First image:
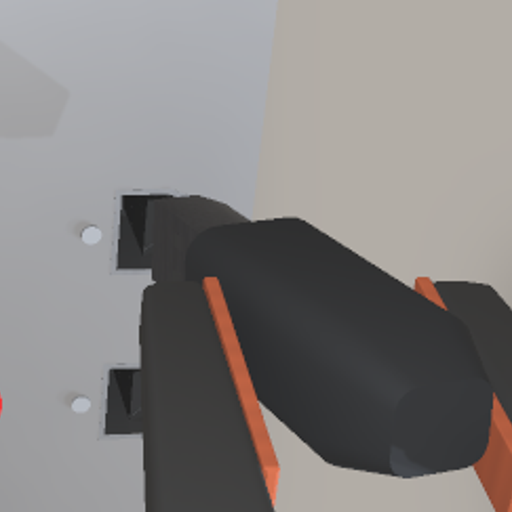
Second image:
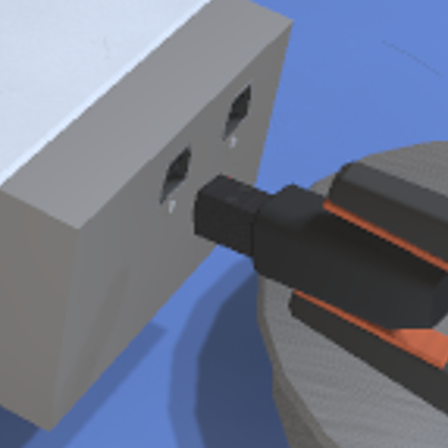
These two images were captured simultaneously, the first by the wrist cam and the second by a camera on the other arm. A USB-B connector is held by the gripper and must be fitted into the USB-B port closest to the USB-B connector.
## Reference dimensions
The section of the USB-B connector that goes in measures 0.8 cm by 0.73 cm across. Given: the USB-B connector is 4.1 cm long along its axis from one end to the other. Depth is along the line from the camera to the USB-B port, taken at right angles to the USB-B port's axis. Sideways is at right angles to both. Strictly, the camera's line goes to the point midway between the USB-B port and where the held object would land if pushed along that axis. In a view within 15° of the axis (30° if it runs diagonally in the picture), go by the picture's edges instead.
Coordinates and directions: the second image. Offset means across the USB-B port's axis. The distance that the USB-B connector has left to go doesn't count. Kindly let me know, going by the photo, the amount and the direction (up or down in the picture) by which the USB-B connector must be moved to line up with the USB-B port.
Up, 1.8 mm

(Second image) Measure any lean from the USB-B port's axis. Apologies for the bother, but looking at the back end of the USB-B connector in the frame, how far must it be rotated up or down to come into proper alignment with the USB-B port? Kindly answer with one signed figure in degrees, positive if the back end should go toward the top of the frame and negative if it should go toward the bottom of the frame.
-3°

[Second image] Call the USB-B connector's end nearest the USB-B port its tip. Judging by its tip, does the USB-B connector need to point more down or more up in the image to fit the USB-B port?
up

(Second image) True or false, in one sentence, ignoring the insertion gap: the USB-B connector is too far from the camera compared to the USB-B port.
False, it is not too far from the camera.

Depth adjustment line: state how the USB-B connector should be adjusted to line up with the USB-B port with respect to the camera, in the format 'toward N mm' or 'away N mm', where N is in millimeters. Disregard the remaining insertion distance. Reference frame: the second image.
away 3.5 mm

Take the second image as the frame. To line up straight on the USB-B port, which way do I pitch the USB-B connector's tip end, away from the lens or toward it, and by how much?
Toward the lens, 14°
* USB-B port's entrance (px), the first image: [157, 231]
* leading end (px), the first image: [187, 234]
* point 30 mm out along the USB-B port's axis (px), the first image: [231, 402]
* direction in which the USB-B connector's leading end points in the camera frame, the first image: [-0.27, -0.31, 0.91]
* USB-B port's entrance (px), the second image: [176, 173]
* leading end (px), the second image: [208, 201]
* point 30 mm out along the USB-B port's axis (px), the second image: [347, 256]
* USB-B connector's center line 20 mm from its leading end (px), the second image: [317, 246]
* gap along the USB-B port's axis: 7.6 mm
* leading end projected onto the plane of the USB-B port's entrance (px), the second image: [165, 180]
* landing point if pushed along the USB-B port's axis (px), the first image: [170, 198]

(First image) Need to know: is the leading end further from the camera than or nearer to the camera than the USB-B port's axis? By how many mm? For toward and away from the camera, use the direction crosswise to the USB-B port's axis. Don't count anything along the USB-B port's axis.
3.0 mm nearer

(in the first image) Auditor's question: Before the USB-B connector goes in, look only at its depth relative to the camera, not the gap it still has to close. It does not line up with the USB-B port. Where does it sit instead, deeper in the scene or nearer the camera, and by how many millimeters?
Nearer the camera, 3.0 mm
